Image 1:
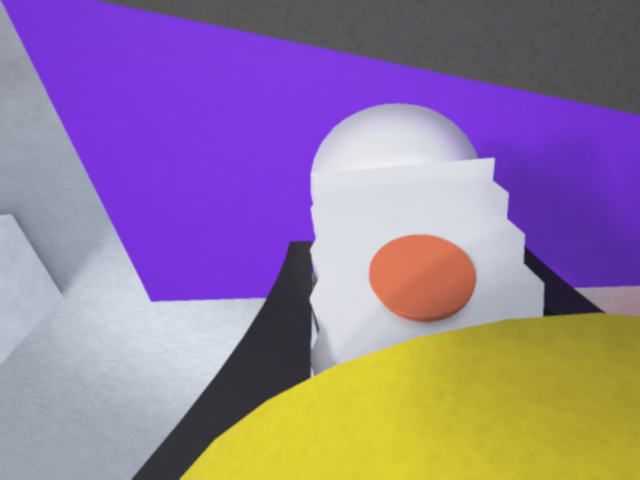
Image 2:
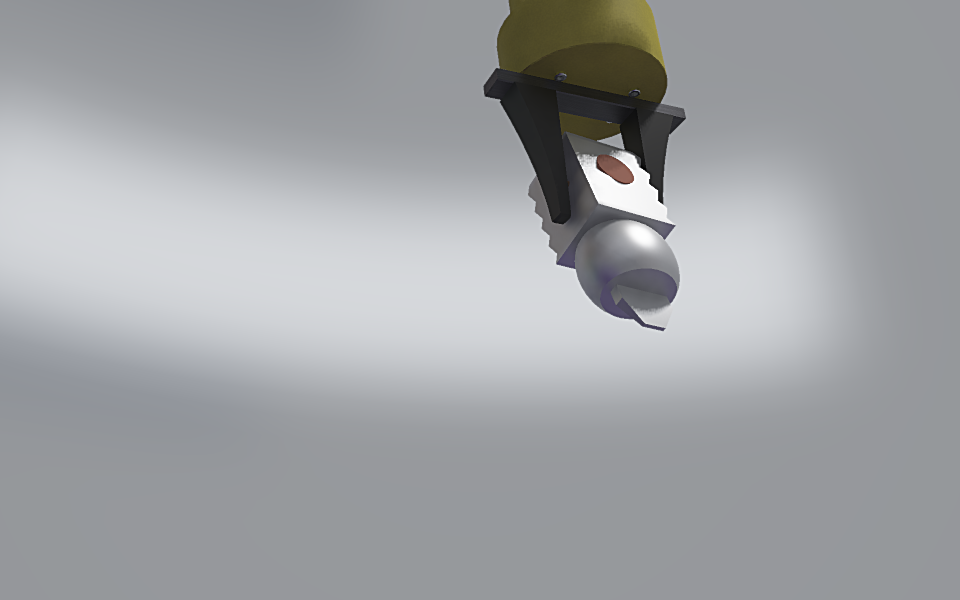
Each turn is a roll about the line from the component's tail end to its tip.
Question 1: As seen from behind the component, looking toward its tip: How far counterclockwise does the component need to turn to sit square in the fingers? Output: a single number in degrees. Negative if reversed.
-6
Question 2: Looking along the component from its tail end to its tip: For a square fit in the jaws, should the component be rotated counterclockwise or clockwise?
clockwise
